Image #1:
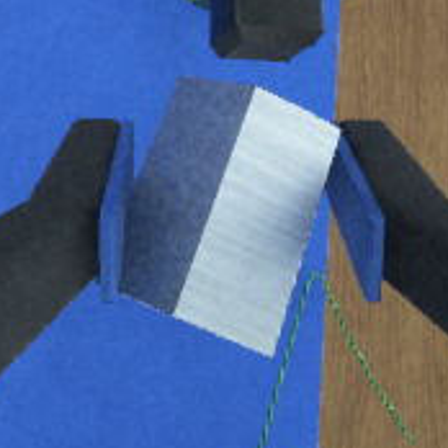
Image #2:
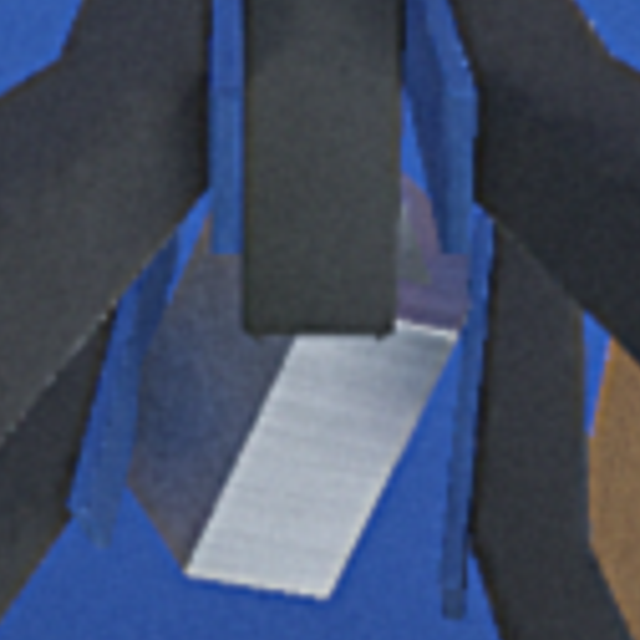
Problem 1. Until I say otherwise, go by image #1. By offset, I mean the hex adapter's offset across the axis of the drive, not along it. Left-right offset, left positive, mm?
1.2 mm

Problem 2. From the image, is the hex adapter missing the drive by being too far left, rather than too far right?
Yes

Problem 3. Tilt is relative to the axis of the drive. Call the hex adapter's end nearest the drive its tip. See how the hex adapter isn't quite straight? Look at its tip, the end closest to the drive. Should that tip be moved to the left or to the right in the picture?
Left

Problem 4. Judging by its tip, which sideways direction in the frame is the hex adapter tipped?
Right

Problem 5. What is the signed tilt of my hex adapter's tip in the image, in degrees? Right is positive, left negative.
20°

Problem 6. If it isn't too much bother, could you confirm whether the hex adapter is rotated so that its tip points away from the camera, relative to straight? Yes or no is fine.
Yes

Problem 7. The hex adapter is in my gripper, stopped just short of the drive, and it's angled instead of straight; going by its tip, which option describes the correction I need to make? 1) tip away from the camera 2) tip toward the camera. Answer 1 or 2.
2

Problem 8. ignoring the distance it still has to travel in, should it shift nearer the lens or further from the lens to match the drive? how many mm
nearer the lens, 18.4 mm
